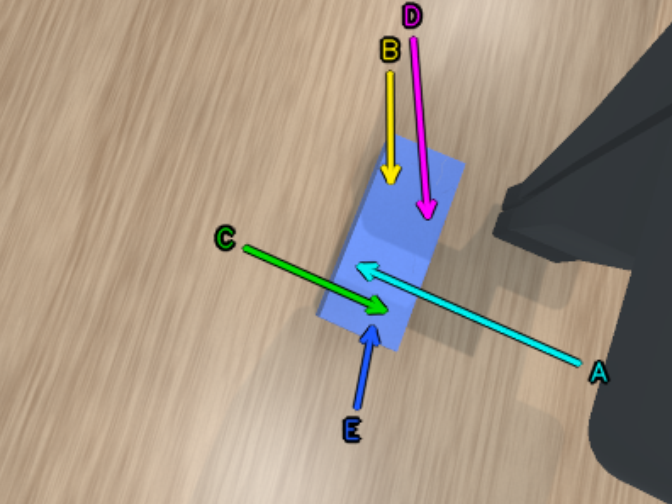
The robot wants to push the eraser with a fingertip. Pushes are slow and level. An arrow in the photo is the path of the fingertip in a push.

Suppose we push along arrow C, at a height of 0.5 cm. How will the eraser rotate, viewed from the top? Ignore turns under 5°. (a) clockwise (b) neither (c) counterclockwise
c
